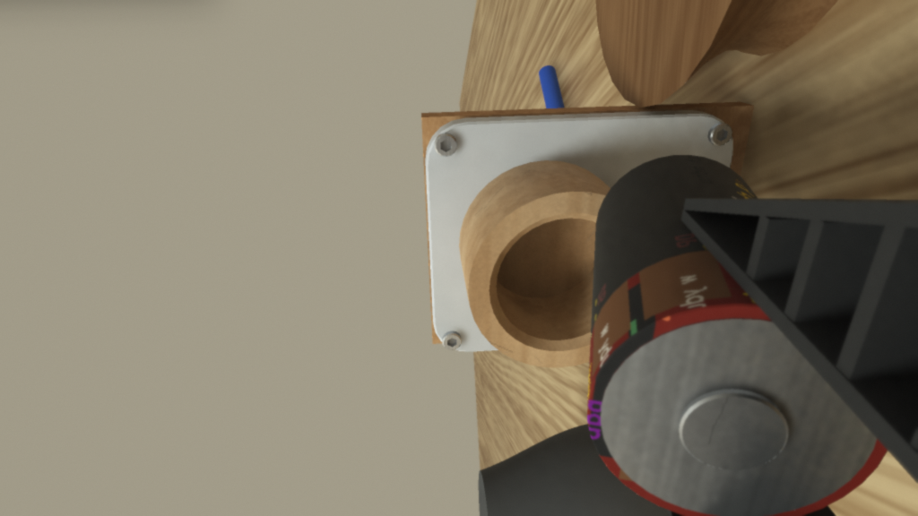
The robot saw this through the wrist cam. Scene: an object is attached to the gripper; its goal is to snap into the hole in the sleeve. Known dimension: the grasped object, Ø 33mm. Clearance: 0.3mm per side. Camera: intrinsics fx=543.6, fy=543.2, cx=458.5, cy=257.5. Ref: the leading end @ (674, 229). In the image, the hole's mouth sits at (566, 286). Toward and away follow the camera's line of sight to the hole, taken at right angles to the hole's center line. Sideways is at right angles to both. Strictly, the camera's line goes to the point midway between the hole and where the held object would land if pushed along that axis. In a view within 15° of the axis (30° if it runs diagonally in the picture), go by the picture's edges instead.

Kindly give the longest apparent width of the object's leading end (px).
165 px
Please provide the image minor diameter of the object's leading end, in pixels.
140 px
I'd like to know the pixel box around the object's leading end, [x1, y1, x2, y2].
[595, 154, 759, 296]
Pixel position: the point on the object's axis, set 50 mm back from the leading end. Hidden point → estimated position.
(714, 370)
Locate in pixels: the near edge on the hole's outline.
(524, 239)
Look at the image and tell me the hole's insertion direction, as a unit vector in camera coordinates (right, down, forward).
[-0.08, -0.41, 0.91]
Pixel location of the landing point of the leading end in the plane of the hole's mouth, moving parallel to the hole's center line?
(656, 214)
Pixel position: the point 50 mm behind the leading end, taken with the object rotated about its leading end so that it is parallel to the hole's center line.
(839, 367)
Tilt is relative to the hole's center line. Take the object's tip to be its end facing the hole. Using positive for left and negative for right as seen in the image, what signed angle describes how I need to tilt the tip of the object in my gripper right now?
15°
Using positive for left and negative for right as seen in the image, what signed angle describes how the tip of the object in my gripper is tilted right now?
-15°
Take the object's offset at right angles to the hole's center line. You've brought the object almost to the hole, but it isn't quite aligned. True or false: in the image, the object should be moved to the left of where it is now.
True
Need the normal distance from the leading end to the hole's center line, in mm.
26.7 mm
